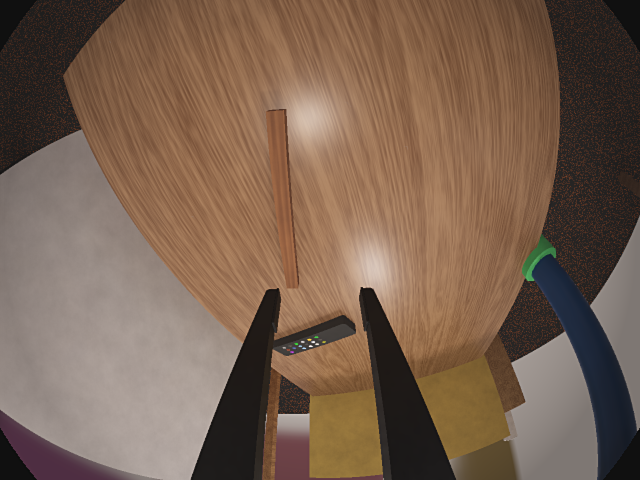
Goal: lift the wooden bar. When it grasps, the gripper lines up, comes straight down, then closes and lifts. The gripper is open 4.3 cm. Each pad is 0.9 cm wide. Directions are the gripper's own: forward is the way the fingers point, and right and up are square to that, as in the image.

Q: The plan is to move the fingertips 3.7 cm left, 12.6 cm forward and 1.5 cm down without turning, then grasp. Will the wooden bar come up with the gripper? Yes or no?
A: No
